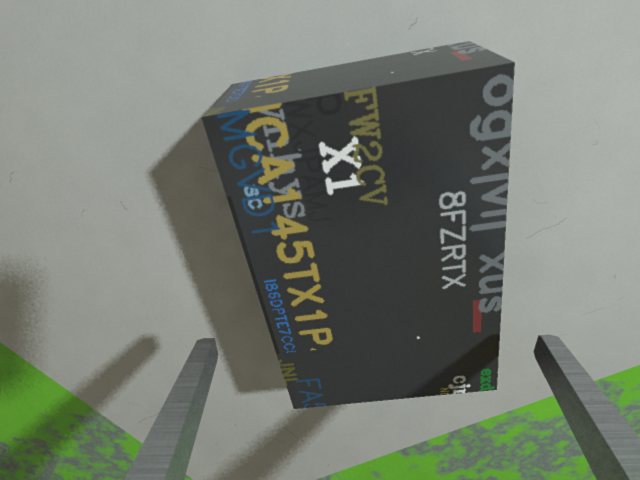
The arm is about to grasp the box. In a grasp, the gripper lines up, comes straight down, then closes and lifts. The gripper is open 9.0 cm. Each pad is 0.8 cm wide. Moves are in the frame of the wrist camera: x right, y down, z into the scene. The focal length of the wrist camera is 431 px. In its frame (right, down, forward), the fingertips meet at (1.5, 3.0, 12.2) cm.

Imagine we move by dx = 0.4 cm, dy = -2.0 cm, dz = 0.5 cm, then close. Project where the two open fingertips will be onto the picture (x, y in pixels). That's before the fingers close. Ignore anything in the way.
(232, 273) and (539, 269)

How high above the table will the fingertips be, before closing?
3.1 cm

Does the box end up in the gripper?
Yes

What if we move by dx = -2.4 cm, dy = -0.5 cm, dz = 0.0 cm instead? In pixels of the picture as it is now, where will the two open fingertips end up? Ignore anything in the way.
(133, 329) and (450, 326)

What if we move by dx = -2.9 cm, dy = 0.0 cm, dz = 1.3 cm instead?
(134, 336) and (421, 333)
